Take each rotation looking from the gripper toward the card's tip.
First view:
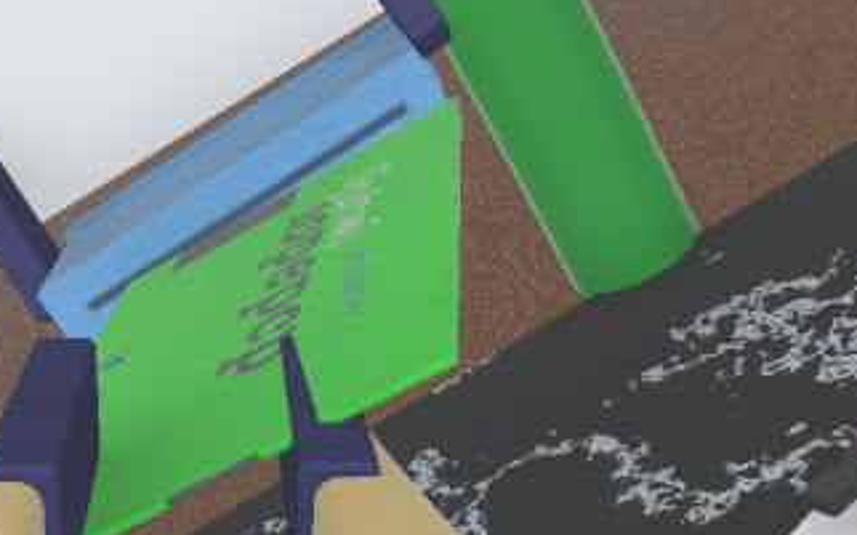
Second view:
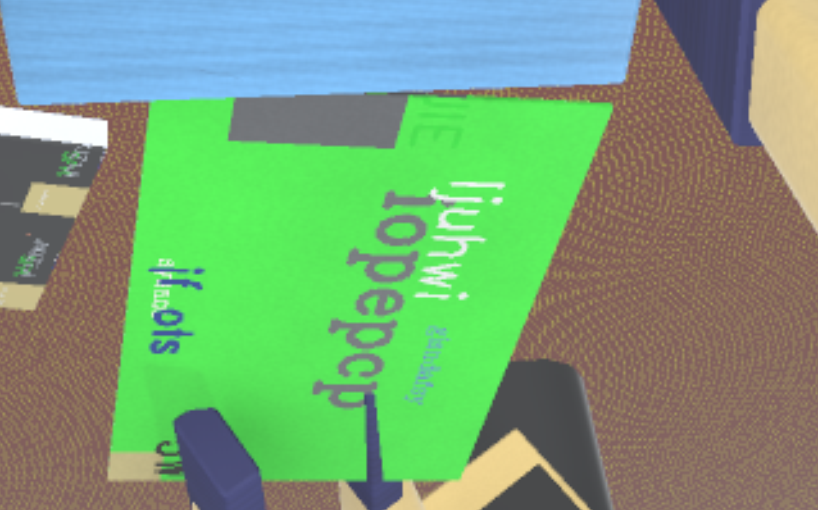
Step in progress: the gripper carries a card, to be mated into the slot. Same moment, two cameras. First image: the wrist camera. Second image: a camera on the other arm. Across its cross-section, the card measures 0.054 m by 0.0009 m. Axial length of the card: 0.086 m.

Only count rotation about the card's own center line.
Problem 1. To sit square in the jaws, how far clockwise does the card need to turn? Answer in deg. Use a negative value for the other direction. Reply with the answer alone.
32
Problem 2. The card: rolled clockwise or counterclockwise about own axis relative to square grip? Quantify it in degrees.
32 deg counterclockwise
